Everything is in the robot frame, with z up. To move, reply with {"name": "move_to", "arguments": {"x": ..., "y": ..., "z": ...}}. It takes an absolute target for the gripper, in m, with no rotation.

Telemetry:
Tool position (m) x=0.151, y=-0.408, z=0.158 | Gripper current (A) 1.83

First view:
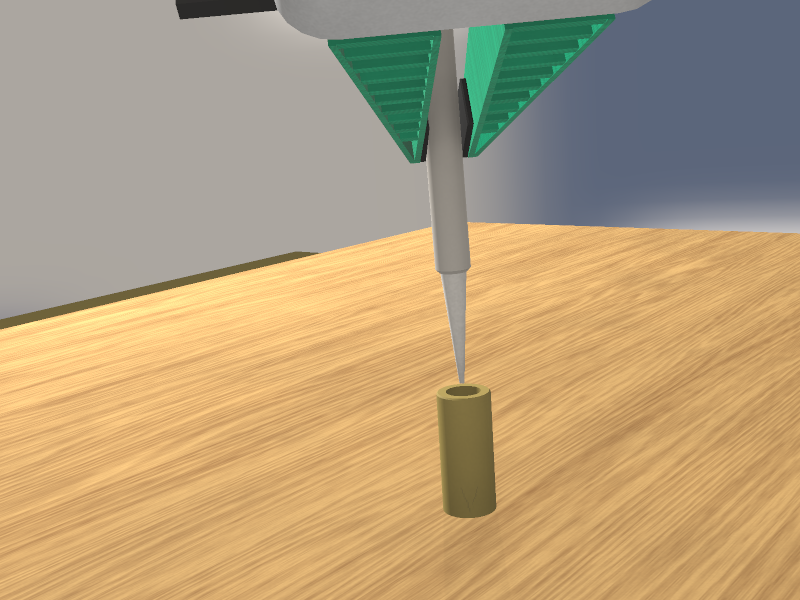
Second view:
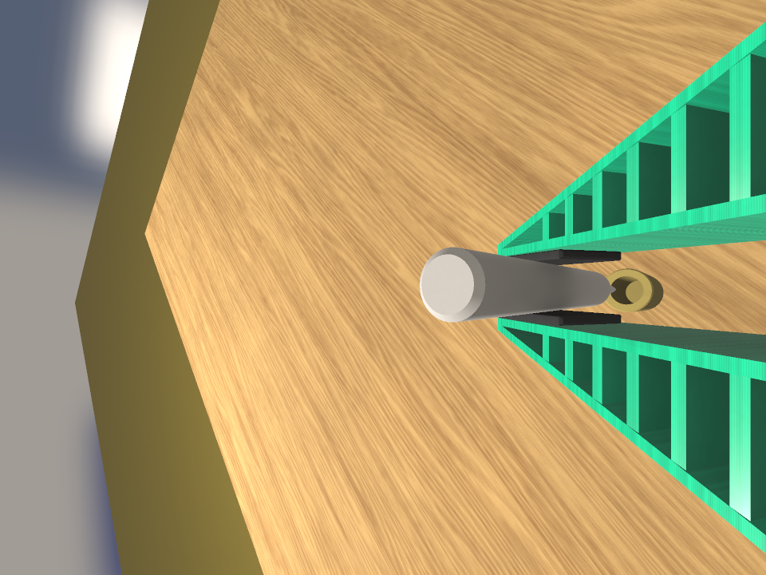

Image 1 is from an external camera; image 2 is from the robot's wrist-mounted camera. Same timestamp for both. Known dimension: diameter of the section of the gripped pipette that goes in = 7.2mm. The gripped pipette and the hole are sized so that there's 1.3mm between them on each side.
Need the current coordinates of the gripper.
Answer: x=0.151, y=-0.408, z=0.158
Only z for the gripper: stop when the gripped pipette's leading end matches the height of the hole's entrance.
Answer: {"name": "move_to", "arguments": {"x": 0.151, "y": -0.408, "z": 0.157}}
